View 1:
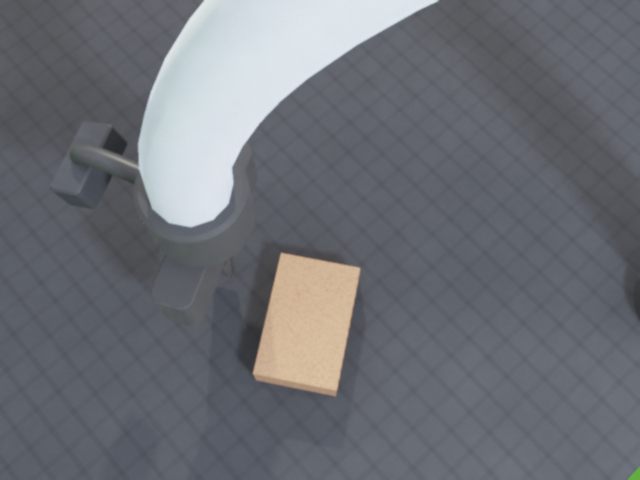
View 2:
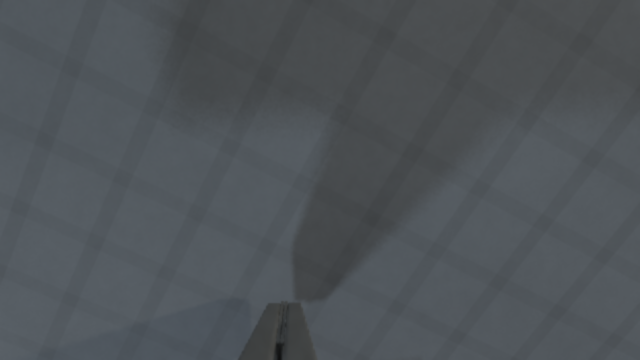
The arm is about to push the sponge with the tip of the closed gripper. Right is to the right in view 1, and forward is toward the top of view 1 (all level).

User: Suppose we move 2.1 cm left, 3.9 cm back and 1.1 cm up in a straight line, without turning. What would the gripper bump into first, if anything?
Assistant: Nothing
